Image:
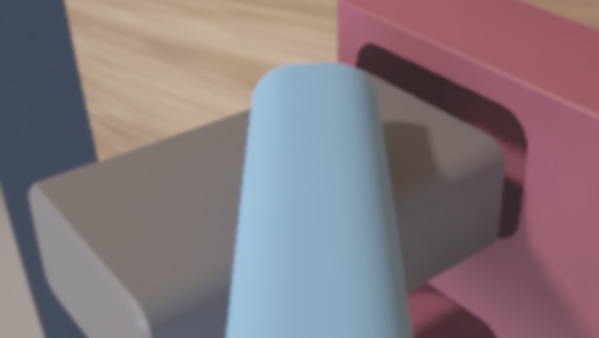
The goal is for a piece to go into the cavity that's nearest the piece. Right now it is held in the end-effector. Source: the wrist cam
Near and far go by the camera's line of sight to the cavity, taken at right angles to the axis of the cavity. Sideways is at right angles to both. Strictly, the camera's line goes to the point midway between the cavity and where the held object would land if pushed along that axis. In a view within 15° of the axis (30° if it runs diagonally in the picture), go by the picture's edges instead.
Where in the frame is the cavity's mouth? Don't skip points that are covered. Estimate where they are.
[432, 138]
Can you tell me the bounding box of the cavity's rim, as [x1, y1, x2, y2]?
[355, 45, 526, 237]
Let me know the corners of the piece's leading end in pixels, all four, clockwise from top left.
[357, 68], [506, 145], [495, 244], [356, 158]
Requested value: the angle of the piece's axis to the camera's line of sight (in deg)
53
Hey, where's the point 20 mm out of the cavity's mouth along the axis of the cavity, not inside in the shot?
[339, 179]
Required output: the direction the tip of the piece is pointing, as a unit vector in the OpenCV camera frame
[0.79, -0.24, 0.56]
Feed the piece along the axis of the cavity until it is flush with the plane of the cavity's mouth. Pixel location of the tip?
[437, 146]
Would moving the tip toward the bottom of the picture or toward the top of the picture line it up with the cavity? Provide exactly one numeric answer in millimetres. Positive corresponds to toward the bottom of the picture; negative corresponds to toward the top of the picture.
-1.7
